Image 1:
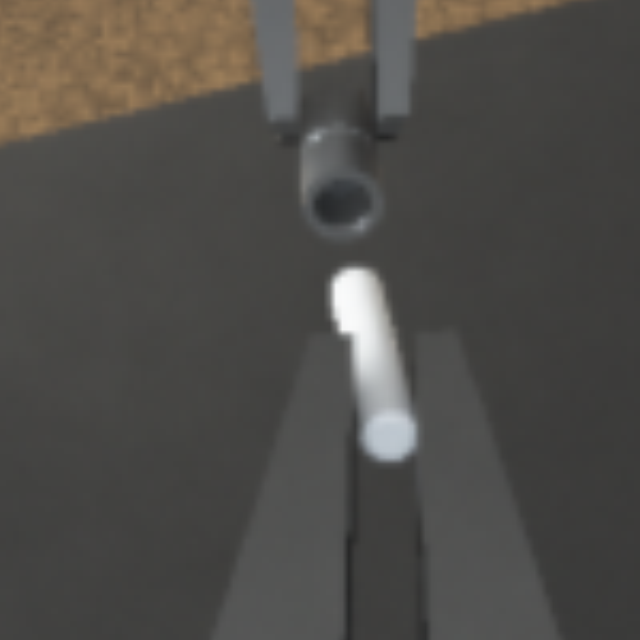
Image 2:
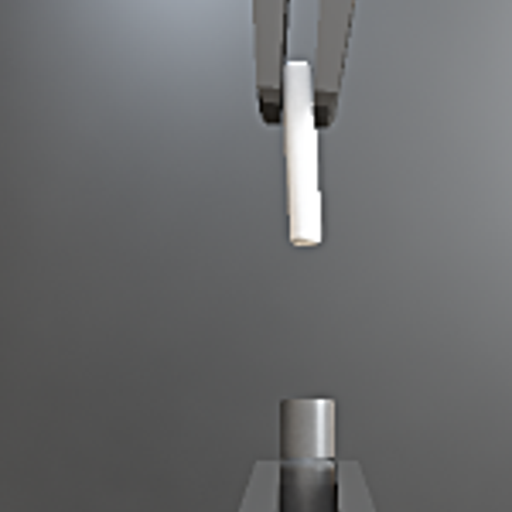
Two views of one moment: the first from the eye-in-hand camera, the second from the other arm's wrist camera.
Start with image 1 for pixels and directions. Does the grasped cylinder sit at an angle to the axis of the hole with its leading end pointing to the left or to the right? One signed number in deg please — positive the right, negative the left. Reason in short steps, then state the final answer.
Leading end at (356, 288)
20 mm back along its center line: (381, 396)
If it were straight, that would be at (368, 412)
The difference has a component of 14.7 px to the right
At about 11.84 px/mm, that's 14.7 / 11.84 = 1.2 mm
Its back end leans asin(1.2 / 20) = 3° that way, so its leading end points to the left
=> -3
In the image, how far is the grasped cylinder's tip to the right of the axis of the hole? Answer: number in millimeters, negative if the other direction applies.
0.5
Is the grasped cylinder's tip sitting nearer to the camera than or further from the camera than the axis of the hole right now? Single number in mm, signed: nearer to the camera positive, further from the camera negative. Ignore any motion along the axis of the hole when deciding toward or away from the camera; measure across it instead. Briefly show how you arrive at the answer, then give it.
Image 1: leading end at (356, 288), hole at (343, 205)
Image 2: leading end at (305, 243), hole at (307, 401)
Let g be the gap along the axis, d the offset away from image 1's camera, and s the offset to the right in image 1
s ≈ 0.5 mm
In image 1 it looks 7.9 mm out along the axis: 0.49 g + 0.87 d = 7.9
In image 2 it looks 24.6 mm out along the axis: 0.99 g - 0.11 d + 0.01 s = 24.6
Solving: g = 24.3 mm, d = -4.6 mm
=> 4.6
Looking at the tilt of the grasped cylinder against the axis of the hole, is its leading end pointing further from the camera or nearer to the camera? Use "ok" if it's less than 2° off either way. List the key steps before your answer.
If it were straight, the grasped cylinder would be seen about 32° from end-on
It's seen about 28° from end-on
Its back end leans 32 - 28 = 4° nearer to the camera, so its leading end points further from the camera
=> Further
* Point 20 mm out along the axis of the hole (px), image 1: (352, 303)
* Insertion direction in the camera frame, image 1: [-0.07, -0.54, 0.84]
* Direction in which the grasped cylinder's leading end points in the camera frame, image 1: [-0.12, -0.47, 0.87]
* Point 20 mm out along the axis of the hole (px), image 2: (307, 277)
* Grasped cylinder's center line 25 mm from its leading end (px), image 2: (296, 79)
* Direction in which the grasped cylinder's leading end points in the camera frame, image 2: [0.06, 1.00, 0.05]
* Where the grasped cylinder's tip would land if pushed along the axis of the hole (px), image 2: (305, 398)
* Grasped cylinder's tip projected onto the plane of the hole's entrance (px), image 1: (344, 168)
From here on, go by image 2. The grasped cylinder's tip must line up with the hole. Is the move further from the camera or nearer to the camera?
Further
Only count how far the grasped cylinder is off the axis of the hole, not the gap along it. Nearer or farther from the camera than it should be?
nearer
